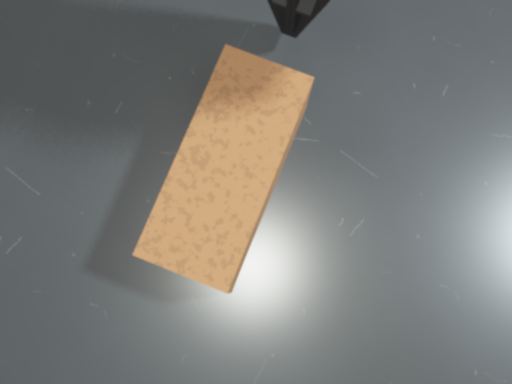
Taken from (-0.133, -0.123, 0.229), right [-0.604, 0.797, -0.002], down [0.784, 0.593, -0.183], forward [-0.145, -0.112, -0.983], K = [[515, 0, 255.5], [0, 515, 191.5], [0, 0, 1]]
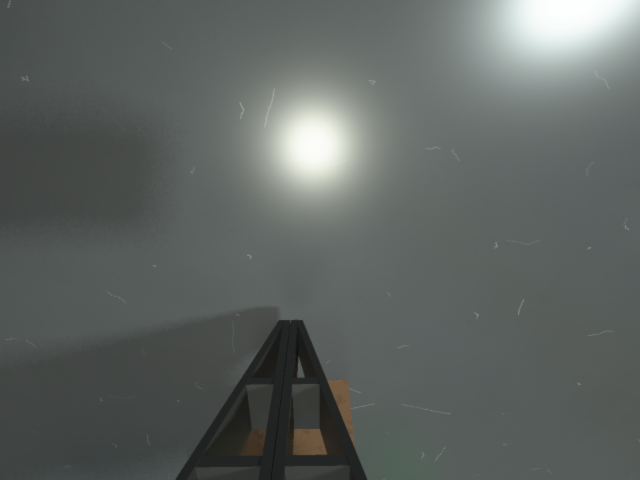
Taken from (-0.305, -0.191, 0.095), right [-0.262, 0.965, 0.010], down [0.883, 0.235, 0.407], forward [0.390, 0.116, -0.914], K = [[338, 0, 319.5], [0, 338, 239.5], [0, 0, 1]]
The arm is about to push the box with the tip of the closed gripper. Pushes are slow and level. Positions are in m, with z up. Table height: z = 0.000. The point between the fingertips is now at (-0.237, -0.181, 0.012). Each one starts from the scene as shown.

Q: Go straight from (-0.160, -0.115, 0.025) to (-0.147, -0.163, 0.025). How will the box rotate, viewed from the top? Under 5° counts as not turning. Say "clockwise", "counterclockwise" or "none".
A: clockwise

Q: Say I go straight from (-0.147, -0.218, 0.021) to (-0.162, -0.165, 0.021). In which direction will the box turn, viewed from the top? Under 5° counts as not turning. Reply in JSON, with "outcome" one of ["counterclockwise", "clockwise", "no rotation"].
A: {"outcome": "no rotation"}

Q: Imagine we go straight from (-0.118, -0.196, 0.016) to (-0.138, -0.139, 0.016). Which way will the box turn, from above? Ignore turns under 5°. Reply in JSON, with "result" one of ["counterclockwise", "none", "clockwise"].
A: {"result": "counterclockwise"}

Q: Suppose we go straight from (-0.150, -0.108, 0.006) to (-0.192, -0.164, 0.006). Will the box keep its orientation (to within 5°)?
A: No.

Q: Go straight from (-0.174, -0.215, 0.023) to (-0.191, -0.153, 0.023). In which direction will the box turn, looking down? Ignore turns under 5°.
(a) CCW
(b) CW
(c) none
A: b

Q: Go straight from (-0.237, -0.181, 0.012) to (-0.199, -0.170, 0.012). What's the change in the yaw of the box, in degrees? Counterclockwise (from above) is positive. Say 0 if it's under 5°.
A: 0

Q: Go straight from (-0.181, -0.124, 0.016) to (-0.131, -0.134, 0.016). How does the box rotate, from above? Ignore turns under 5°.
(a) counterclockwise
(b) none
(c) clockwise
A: c

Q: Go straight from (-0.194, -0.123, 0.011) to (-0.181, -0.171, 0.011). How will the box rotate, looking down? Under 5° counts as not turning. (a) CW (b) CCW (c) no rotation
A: b

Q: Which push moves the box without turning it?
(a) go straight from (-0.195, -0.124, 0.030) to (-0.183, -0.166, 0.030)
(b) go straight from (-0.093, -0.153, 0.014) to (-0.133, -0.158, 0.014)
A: (b)

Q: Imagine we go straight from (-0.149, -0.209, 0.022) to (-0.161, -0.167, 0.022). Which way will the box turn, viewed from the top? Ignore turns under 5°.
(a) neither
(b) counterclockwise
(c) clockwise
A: a

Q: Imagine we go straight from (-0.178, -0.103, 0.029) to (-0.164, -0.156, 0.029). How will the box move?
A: It slides along with almost no turn.

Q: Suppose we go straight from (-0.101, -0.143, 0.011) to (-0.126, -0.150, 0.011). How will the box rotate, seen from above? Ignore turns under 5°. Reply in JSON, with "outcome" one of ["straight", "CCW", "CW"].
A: {"outcome": "straight"}
